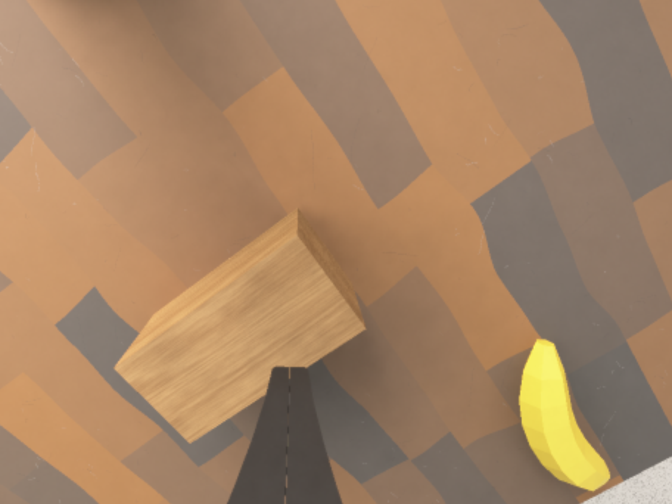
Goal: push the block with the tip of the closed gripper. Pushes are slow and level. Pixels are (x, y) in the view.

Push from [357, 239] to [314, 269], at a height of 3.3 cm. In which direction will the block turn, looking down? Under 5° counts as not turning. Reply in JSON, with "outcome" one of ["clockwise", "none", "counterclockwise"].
{"outcome": "none"}
